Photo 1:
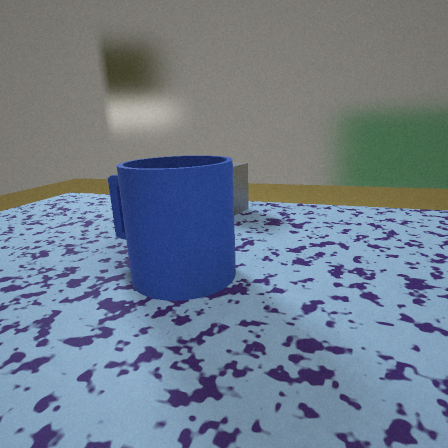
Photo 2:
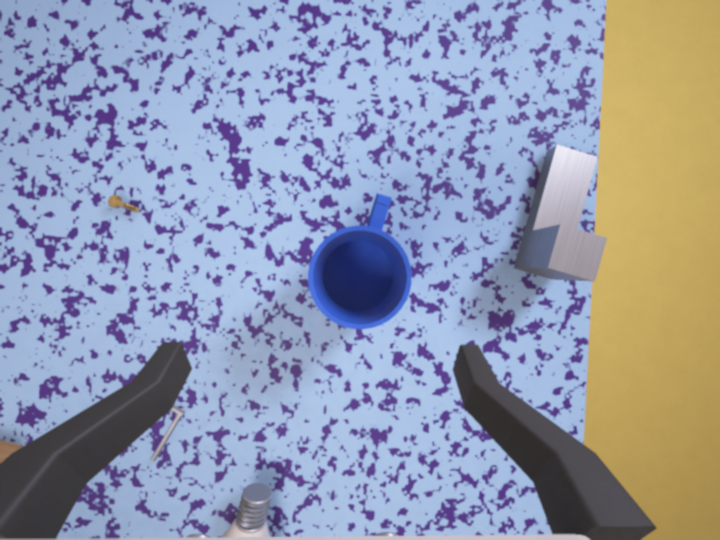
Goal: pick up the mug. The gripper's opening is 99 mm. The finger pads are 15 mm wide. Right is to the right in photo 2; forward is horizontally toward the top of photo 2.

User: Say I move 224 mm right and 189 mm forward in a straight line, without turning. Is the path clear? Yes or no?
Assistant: Yes
